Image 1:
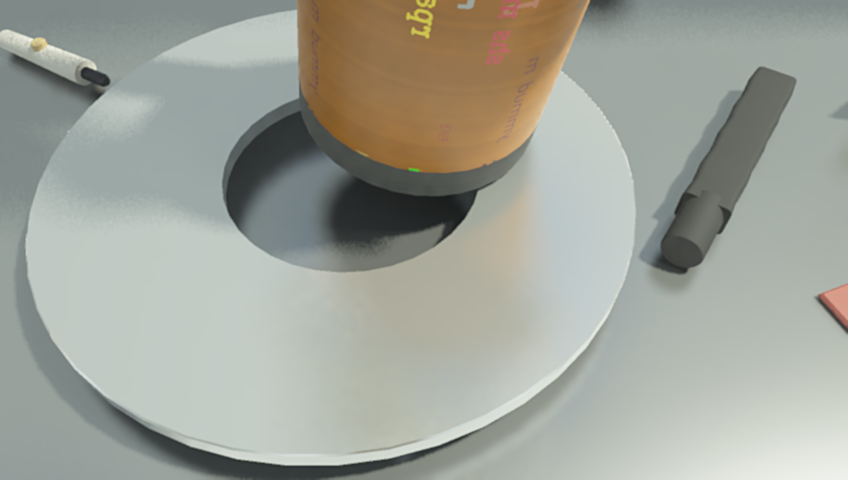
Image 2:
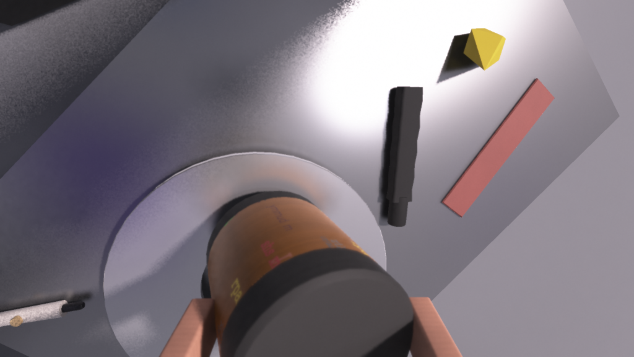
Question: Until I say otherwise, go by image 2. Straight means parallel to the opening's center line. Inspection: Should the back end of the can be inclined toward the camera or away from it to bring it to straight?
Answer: The back end should be inclined 3° toward the camera.
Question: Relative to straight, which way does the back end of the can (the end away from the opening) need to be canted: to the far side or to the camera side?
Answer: Camera side
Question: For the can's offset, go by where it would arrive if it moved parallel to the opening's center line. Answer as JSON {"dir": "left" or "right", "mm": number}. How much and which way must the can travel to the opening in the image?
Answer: {"dir": "left", "mm": 6.2}
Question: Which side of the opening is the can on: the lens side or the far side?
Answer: the lens side
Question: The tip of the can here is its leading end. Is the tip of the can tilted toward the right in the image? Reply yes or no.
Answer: no
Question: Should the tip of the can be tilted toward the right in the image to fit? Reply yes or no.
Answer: yes
